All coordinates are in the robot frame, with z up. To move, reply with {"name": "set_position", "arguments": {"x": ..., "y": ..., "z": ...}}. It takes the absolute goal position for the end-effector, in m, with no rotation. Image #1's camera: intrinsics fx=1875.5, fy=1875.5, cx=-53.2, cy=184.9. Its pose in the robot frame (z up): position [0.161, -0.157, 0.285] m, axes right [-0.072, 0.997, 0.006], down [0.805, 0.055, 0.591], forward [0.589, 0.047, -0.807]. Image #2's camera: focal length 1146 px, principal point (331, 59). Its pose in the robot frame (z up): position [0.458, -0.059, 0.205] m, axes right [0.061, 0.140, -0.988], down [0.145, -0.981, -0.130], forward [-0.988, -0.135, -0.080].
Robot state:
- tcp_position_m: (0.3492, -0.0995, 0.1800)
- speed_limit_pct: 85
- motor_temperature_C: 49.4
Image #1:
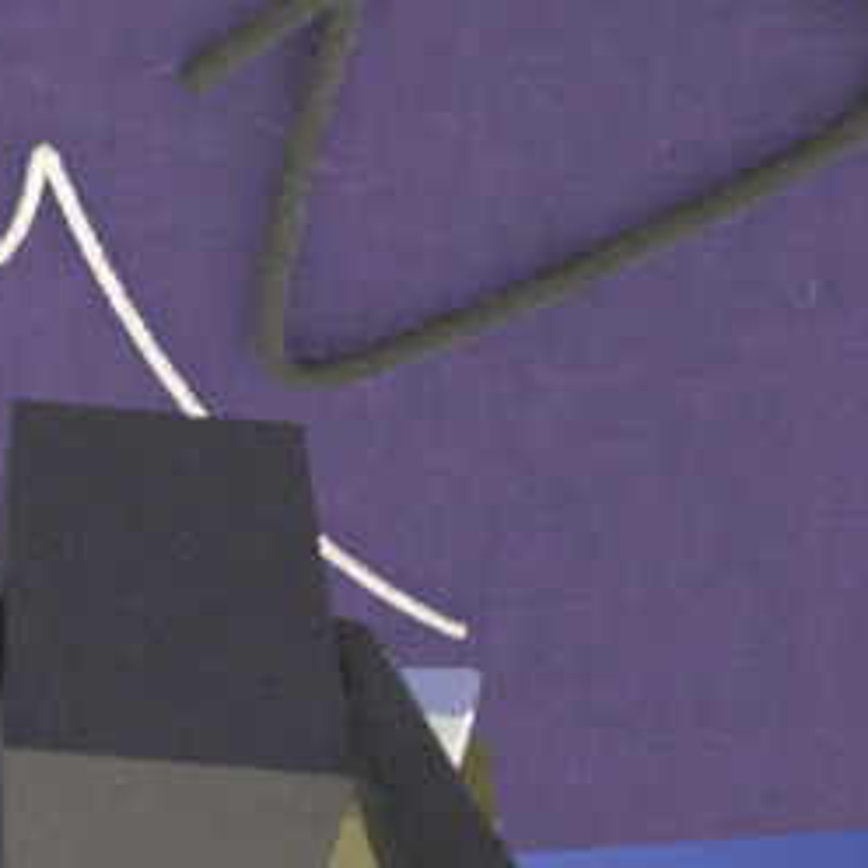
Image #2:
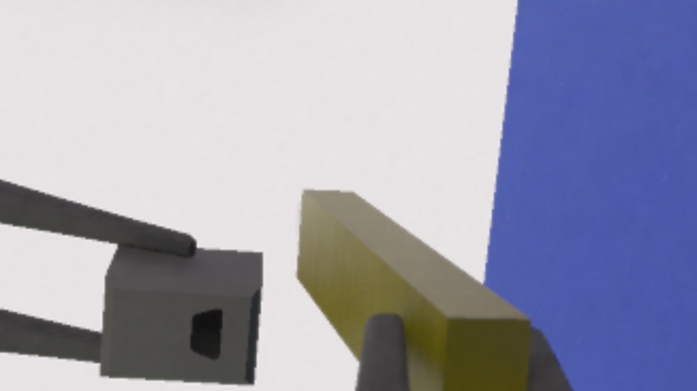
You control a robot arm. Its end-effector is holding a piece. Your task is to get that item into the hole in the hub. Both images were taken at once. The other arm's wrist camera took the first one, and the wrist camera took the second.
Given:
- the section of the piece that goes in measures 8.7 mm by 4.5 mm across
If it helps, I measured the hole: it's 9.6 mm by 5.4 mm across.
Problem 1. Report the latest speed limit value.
85%
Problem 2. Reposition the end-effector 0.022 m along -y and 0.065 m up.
{"name": "set_position", "arguments": {"x": 0.3492, "y": -0.1215, "z": 0.2450}}
